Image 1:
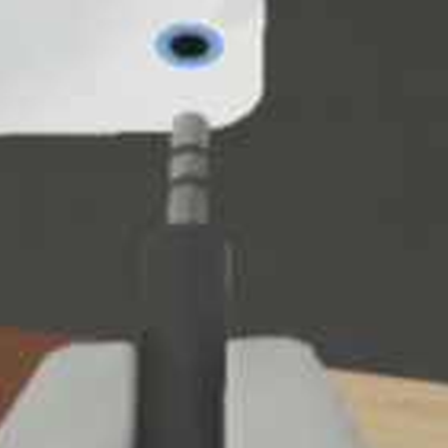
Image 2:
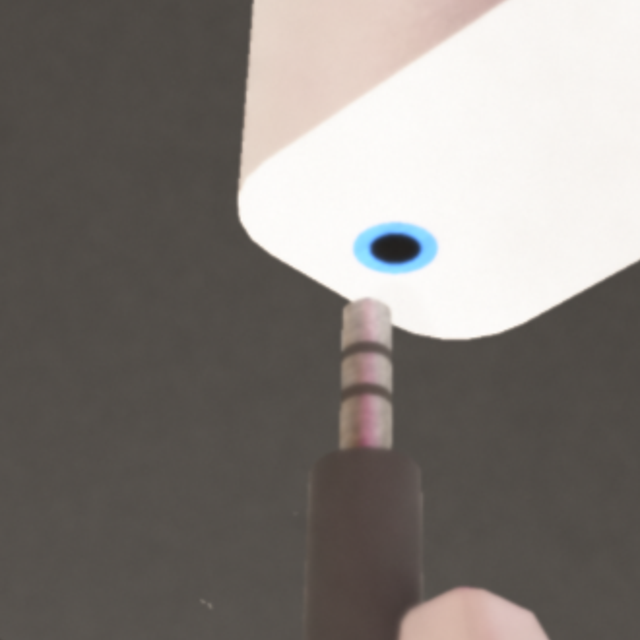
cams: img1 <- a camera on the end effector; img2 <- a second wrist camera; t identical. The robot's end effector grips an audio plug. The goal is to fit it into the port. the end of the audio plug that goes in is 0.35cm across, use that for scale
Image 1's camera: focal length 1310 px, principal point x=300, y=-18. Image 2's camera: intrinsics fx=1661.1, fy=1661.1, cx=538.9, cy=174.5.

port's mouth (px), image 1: x=189, y=45
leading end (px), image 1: x=190, y=118
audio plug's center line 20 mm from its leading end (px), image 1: x=185, y=306
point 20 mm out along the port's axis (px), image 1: x=183, y=220
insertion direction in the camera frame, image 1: [-0.03, -0.73, 0.69]
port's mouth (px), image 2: x=395, y=248
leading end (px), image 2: x=367, y=306
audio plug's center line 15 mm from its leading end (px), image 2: x=365, y=488
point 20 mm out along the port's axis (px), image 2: x=395, y=478
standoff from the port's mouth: 0.0068 m
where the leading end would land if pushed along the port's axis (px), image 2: x=368, y=233
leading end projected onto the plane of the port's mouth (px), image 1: x=192, y=64
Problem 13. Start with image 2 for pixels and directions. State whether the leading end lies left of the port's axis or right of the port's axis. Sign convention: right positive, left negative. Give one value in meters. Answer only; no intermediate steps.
-0.0021
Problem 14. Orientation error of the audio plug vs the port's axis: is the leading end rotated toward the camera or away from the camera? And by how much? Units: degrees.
0°
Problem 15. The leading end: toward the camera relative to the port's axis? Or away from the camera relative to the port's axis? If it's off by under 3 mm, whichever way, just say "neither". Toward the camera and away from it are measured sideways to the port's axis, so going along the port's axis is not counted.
neither
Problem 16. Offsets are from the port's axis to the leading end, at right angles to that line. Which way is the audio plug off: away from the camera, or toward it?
toward
